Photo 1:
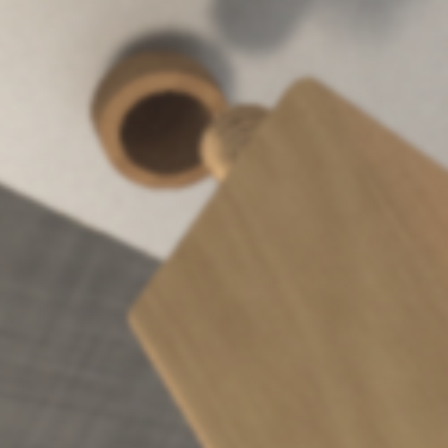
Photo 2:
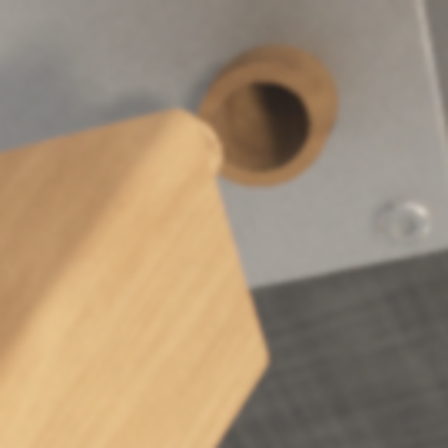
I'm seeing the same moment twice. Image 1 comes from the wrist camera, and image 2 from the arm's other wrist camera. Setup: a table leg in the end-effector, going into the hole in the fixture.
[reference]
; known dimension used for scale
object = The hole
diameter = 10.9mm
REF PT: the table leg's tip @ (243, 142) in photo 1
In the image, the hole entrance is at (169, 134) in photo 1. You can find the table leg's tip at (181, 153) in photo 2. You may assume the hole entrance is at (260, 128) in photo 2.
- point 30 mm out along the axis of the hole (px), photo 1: (258, 331)
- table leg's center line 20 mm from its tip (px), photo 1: (321, 260)
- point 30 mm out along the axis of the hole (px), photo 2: (177, 298)
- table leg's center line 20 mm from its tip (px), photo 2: (104, 265)
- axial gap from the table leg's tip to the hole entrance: 6 mm
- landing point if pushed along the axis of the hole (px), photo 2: (198, 120)
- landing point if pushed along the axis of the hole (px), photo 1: (225, 104)

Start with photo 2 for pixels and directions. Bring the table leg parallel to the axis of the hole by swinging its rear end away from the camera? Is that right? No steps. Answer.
no

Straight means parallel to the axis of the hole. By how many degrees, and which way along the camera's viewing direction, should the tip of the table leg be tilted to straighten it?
3° away from the camera

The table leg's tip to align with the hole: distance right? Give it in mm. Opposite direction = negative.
7

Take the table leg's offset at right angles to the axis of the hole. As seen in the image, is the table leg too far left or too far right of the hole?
Too far left

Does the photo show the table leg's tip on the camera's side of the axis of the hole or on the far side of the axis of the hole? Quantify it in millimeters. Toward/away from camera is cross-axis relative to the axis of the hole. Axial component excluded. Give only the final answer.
2 mm to the far side

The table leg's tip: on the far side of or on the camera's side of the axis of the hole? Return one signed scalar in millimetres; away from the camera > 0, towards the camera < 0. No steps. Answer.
2

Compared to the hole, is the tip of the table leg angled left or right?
Right.

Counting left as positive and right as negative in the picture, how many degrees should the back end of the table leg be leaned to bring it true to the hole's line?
-5°

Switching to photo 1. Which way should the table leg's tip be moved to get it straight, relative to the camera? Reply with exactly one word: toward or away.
toward

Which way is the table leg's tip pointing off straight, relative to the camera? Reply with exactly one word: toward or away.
away
